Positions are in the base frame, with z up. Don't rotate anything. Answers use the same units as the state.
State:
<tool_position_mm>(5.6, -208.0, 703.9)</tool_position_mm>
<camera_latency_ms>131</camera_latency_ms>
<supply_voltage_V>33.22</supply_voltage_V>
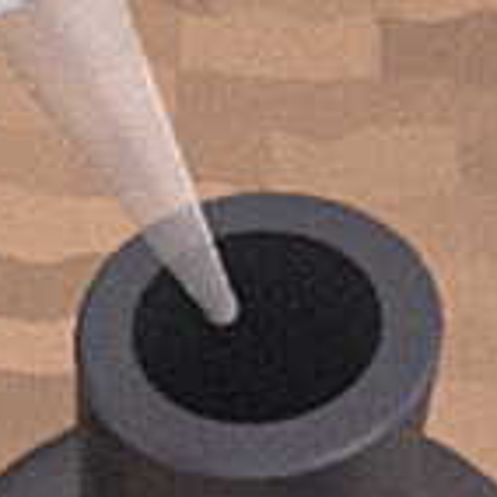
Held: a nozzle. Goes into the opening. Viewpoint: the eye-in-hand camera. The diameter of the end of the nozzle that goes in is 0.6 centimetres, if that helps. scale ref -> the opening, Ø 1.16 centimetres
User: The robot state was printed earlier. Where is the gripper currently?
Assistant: (5.6, -208.0, 703.9)
